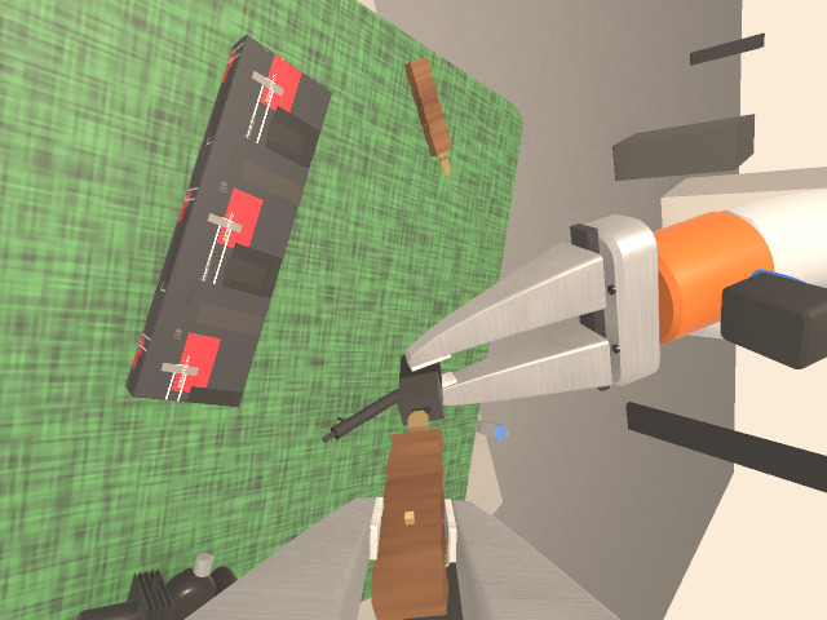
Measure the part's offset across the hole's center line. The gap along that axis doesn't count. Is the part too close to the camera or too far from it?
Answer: Too close
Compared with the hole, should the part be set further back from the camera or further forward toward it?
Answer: Further back
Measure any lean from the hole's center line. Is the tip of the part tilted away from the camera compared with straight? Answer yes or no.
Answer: yes
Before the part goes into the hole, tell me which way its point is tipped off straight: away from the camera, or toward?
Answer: Away
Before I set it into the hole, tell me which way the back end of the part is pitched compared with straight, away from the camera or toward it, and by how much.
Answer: Toward the camera by 4°
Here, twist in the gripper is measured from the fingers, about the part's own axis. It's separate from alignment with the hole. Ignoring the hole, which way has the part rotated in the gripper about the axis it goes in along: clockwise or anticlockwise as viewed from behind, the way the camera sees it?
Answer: anticlockwise
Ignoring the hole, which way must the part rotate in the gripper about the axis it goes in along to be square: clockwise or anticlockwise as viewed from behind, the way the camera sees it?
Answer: clockwise
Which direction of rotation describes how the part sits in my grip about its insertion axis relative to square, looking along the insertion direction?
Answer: Counterclockwise
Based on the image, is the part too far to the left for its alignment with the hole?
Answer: Yes
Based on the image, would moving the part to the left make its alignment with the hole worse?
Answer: Yes
